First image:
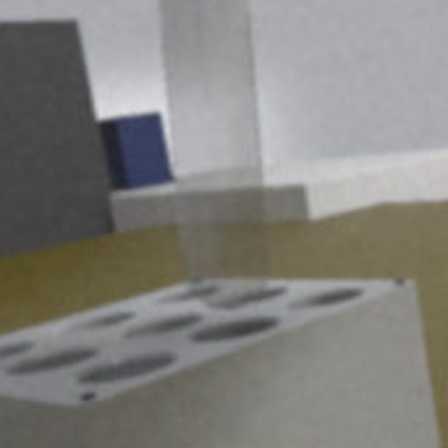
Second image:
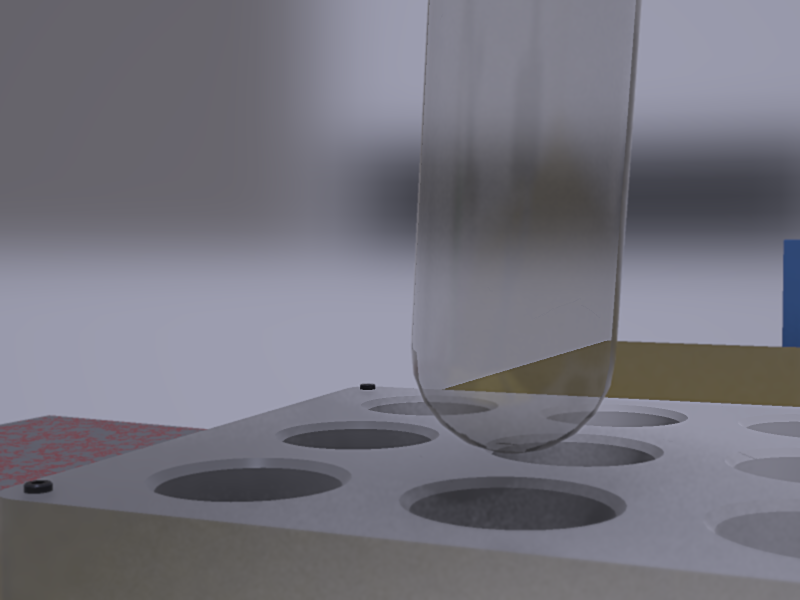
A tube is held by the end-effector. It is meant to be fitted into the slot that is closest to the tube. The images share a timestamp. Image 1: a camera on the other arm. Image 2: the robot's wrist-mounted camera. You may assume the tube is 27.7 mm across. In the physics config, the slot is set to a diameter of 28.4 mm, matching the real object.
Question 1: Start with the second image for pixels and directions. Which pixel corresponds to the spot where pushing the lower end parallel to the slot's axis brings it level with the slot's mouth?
(506, 501)

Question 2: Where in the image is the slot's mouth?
(511, 500)

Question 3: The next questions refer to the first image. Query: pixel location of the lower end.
(230, 308)

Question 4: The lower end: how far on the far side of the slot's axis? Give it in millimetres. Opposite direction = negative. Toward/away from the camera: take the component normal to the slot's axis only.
-0.9

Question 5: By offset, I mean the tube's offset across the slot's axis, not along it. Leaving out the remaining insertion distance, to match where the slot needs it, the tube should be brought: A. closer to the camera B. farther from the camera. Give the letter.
B

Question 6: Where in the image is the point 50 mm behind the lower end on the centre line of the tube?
(217, 156)

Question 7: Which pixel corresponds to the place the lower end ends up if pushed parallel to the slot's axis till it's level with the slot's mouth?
(234, 329)

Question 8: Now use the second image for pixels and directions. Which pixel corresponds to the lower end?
(506, 448)

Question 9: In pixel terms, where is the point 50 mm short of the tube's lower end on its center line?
(528, 78)

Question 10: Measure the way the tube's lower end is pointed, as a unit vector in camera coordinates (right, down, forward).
[-0.05, 0.99, 0.11]

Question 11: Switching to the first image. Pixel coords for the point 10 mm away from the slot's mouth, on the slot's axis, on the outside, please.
(229, 299)

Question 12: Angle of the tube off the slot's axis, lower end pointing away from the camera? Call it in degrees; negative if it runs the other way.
0

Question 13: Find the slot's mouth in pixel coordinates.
(234, 328)

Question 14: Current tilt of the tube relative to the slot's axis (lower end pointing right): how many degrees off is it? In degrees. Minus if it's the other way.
-5

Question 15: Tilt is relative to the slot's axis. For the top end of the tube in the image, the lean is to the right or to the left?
right
